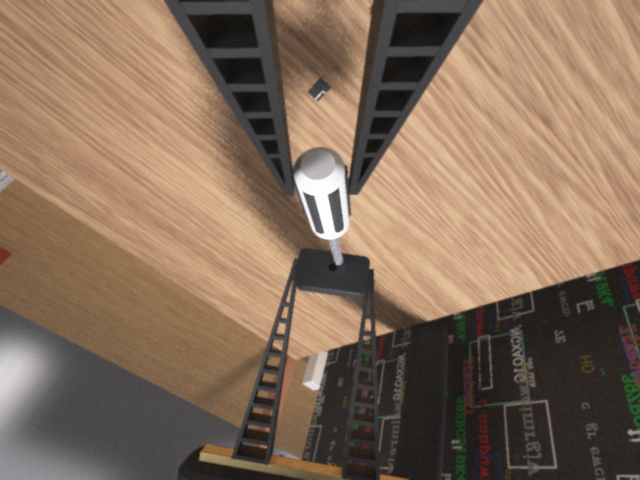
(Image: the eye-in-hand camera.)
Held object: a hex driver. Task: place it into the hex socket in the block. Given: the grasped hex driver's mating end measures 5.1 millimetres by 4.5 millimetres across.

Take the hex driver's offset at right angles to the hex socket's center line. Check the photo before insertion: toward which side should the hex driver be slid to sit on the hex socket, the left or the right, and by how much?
The left, 3.3 mm
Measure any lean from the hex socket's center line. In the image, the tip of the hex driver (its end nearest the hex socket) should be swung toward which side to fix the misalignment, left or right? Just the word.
left
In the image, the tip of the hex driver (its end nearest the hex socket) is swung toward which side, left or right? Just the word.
right
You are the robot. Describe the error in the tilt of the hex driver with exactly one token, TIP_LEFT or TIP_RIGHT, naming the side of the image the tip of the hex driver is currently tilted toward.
TIP_RIGHT
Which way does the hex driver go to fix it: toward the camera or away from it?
Toward the camera, 3.1 mm.
